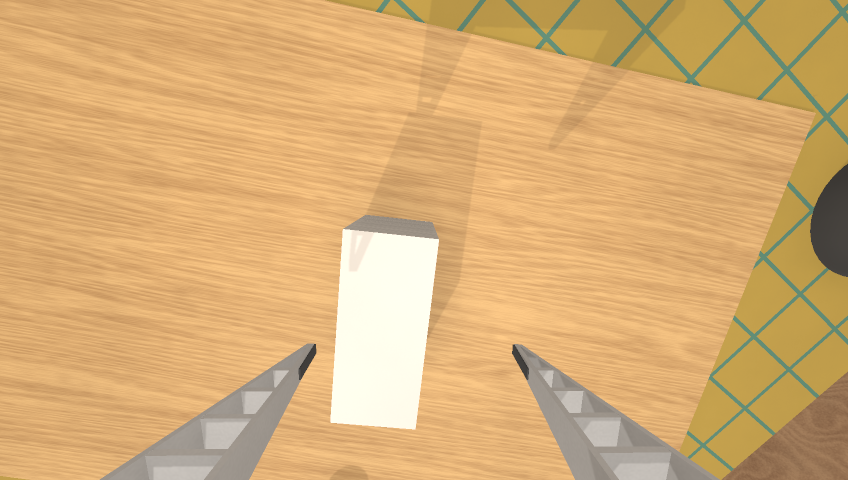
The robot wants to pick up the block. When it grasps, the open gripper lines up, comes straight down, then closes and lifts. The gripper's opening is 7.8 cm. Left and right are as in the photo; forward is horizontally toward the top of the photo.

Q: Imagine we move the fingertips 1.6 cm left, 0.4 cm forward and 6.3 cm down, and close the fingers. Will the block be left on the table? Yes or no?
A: No

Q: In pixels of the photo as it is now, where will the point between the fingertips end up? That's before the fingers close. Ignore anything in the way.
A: [388, 287]

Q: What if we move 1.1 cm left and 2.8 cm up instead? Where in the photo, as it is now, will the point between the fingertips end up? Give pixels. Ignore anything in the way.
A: [379, 398]

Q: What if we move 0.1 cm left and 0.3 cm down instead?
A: [411, 345]

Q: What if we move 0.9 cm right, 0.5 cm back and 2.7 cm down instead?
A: [433, 329]

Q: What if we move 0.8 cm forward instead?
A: [415, 330]

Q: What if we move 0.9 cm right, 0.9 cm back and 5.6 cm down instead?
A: [430, 311]

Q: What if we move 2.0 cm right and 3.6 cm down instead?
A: [454, 310]

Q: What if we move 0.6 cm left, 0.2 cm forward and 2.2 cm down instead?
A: [403, 319]
